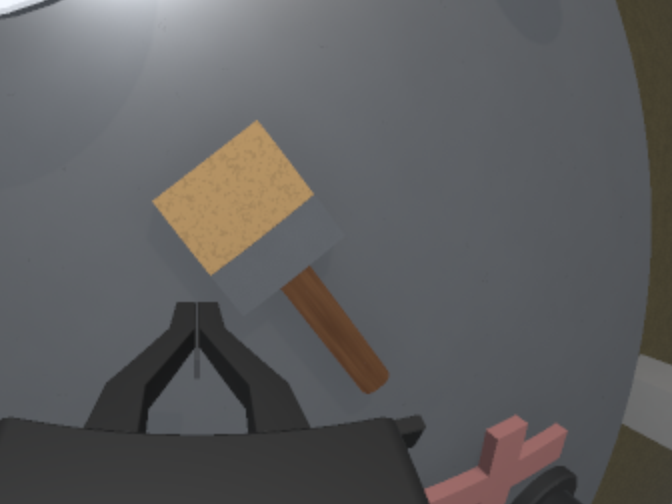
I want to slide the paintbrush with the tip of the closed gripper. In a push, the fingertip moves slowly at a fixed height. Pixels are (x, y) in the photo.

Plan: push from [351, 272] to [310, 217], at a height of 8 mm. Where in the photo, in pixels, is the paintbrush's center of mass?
[280, 258]

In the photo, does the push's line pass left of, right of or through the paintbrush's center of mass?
Right of it

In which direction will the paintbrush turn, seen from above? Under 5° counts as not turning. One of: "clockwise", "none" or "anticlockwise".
anticlockwise
